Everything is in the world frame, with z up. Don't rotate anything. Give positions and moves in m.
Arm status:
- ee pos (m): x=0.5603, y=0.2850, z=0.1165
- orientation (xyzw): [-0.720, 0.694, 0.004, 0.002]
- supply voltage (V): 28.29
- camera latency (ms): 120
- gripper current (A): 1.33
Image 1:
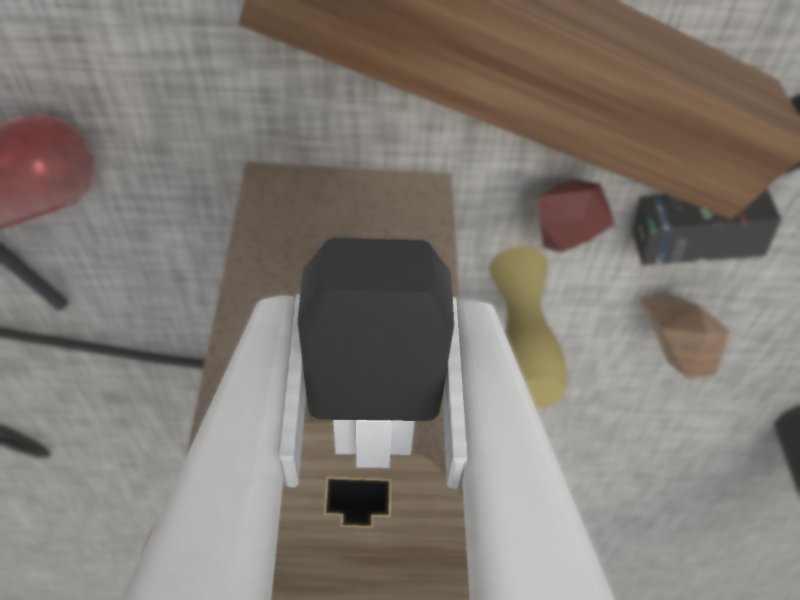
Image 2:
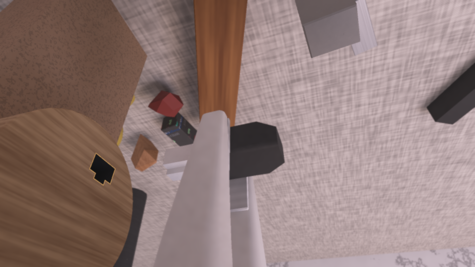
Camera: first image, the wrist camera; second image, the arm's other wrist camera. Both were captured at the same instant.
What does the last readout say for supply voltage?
28.29 V

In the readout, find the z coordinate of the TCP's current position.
0.1165 m
